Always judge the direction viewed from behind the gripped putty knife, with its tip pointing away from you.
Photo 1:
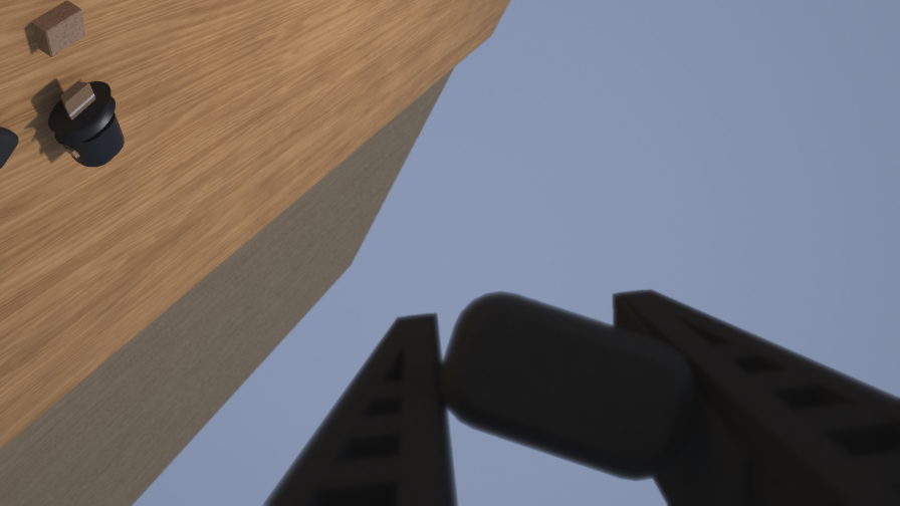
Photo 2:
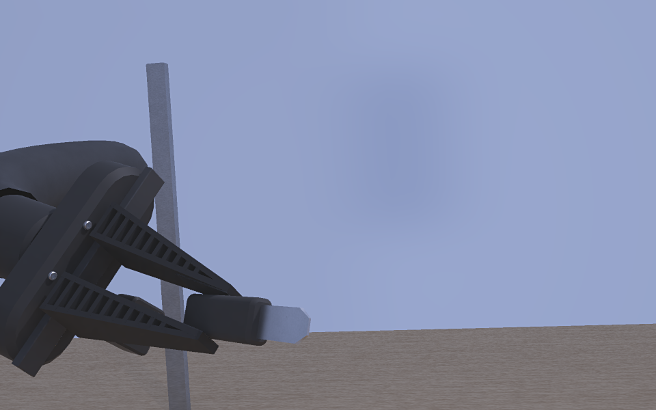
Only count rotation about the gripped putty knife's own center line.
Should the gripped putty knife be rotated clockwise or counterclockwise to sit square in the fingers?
counterclockwise

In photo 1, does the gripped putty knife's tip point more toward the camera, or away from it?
away

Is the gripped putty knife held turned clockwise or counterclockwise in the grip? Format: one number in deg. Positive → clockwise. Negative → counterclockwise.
+24
